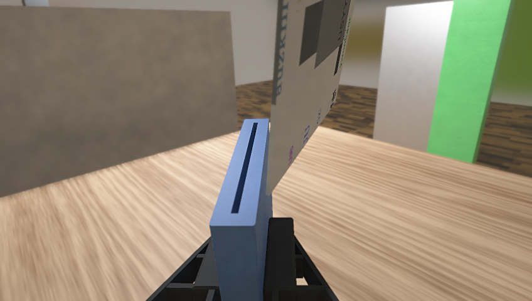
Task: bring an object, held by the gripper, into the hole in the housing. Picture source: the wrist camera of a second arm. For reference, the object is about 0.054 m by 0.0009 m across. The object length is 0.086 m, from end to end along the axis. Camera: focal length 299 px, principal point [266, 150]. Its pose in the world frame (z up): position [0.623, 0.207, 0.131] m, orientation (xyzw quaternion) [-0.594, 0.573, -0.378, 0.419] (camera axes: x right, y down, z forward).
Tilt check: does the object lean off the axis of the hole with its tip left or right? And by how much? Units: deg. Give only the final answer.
5° left
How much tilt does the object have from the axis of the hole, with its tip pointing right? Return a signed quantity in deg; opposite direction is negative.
-5
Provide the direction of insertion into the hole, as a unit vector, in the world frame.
[0.08, -0.01, -1.00]
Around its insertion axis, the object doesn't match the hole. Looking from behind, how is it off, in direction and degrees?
Clockwise by 23°
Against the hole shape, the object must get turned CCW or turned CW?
CCW
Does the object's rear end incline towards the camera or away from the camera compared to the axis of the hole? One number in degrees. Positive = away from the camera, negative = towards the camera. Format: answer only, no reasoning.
-10
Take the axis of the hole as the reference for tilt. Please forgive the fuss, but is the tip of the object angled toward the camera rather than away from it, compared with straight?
No
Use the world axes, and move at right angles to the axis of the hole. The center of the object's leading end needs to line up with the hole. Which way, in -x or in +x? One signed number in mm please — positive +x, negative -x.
-2
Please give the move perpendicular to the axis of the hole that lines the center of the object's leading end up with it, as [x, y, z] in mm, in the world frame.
[-1.6, 17.7, -0.3]
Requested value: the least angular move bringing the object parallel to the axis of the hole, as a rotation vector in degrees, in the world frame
[-6, 9, -1]
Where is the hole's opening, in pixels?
[248, 155]
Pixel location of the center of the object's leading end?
[308, 138]
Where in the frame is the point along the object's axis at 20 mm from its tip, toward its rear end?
[318, 72]
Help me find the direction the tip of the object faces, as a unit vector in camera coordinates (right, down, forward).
[-0.05, 0.81, 0.58]
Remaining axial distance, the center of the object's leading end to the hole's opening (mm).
4 mm
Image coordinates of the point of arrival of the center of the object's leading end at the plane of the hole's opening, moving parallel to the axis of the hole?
[308, 152]
